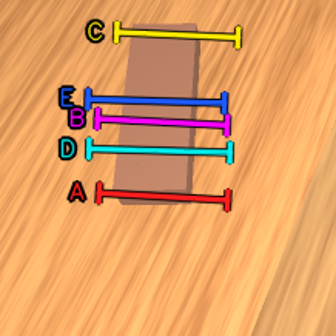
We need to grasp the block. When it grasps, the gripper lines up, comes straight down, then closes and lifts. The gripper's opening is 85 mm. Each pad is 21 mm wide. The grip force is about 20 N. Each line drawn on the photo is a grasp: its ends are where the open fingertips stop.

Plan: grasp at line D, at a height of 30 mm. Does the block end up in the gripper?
No
